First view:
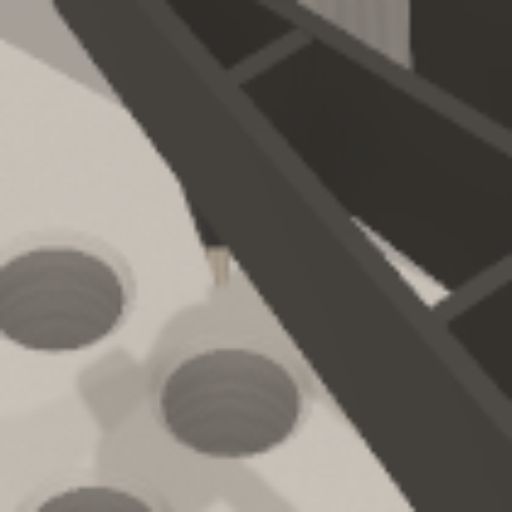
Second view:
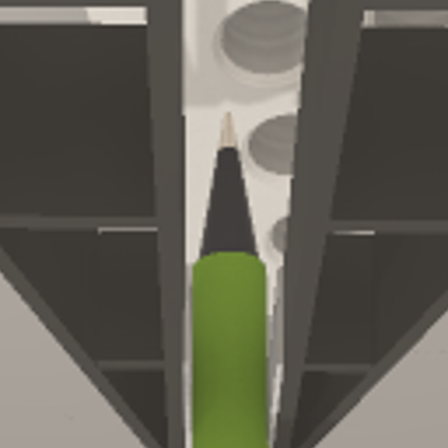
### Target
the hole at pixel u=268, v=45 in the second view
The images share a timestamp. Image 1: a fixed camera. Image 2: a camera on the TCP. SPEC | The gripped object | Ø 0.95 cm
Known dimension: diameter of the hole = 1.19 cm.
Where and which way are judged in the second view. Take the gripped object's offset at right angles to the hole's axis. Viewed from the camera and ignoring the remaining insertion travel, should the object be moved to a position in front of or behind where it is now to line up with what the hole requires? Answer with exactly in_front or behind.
in_front
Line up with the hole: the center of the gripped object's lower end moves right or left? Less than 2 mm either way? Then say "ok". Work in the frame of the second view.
right
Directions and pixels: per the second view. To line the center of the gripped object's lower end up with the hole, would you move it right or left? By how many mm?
right, 5.2 mm
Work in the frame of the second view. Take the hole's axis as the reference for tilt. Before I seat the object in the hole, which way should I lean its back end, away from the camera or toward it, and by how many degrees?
Toward the camera, by 9 degrees.
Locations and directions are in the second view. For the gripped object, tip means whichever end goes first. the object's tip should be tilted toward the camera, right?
no
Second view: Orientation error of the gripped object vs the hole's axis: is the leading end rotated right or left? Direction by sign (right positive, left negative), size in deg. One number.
0
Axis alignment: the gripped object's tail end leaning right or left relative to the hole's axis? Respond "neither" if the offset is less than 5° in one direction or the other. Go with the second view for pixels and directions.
neither
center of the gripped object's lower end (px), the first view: [221, 284]
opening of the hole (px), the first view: [231, 393]
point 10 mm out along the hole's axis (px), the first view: [233, 316]
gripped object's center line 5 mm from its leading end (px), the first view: [216, 241]
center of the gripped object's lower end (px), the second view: [227, 114]
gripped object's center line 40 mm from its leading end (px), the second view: [229, 408]
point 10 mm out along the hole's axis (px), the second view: [269, 110]
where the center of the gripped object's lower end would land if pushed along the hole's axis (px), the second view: [227, 87]
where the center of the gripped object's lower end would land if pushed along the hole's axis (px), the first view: [221, 317]
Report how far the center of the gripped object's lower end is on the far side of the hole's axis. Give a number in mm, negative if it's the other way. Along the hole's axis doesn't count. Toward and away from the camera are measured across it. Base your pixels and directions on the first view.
8.5
